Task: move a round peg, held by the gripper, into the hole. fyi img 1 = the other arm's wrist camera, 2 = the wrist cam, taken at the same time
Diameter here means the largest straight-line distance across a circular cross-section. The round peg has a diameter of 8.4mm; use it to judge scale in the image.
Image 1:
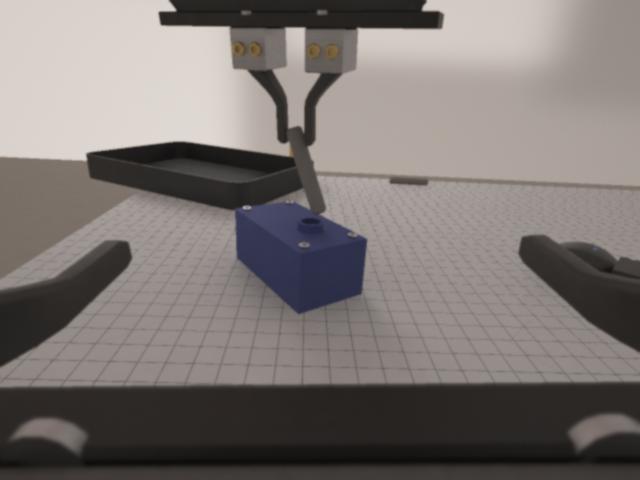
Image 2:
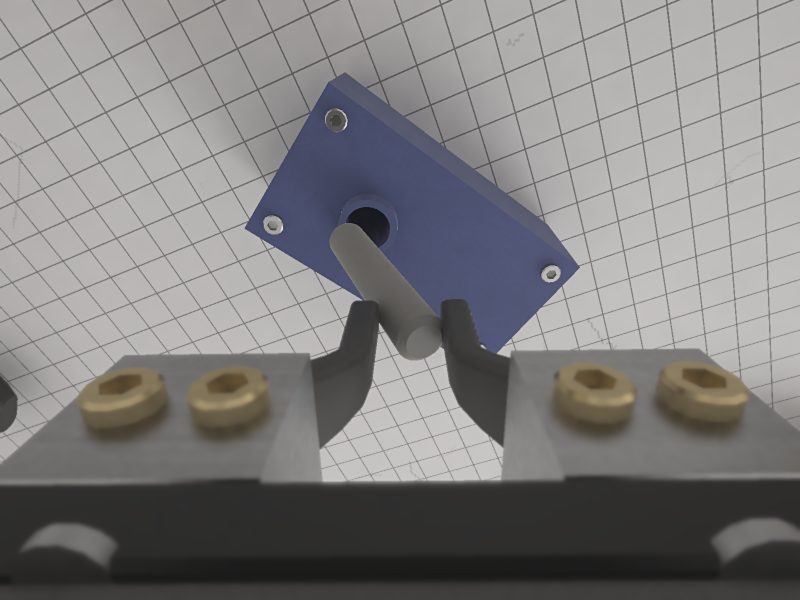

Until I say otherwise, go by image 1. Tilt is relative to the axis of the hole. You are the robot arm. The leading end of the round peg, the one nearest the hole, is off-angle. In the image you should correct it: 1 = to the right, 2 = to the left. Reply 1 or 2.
2
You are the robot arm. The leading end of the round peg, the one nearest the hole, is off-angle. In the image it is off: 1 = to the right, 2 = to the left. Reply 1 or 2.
1
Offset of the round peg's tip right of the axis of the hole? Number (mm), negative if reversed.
4
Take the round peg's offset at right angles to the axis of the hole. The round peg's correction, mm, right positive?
-4 mm
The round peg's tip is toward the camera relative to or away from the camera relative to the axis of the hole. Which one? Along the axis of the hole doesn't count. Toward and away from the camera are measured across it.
Toward
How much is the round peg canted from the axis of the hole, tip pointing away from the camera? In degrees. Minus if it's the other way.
-8.1
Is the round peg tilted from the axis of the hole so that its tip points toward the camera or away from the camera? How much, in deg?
Toward, 8.1°
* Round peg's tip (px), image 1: (319, 213)
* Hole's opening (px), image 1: (310, 221)
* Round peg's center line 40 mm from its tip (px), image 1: (296, 137)
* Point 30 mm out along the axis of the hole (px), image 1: (313, 165)
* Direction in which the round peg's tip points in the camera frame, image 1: [0.29, 0.93, 0.23]
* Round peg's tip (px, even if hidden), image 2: (346, 238)
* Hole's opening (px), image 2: (367, 228)
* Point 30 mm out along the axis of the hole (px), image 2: (356, 286)
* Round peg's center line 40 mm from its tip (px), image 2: (411, 325)
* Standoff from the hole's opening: 5 mm
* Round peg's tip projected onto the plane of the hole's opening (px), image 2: (348, 230)
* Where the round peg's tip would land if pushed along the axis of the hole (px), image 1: (319, 222)
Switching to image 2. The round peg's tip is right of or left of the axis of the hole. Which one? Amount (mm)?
Left, 4 mm
